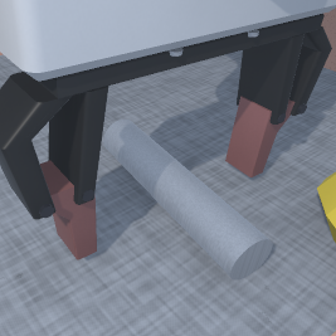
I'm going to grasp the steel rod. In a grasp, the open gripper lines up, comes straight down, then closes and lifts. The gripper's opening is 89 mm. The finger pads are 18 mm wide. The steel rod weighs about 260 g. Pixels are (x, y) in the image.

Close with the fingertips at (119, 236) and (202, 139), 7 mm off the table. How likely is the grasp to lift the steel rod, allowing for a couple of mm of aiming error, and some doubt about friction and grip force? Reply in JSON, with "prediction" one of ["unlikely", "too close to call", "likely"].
{"prediction": "likely"}
